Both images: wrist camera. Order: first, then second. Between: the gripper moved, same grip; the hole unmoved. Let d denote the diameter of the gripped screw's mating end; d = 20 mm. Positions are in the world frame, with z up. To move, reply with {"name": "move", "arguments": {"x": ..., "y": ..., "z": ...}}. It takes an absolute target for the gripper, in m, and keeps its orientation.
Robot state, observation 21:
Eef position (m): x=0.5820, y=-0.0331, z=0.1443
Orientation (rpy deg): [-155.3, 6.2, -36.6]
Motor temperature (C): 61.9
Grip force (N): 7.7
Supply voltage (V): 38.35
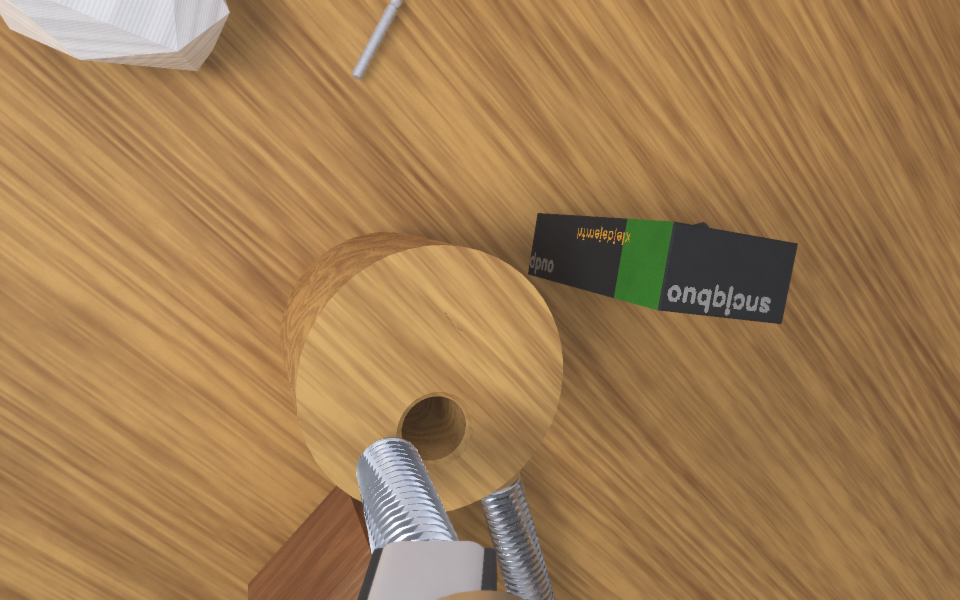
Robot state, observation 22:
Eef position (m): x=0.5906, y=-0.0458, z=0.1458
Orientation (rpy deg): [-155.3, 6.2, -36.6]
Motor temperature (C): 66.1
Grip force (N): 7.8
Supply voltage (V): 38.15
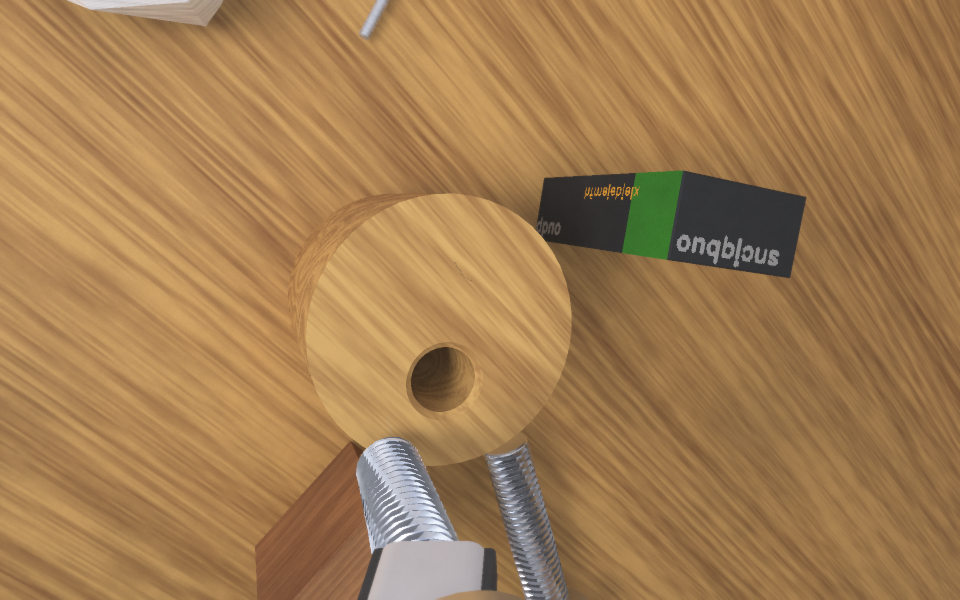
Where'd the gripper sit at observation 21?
x=0.5820, y=-0.0331, z=0.1443
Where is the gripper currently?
x=0.5906, y=-0.0458, z=0.1458
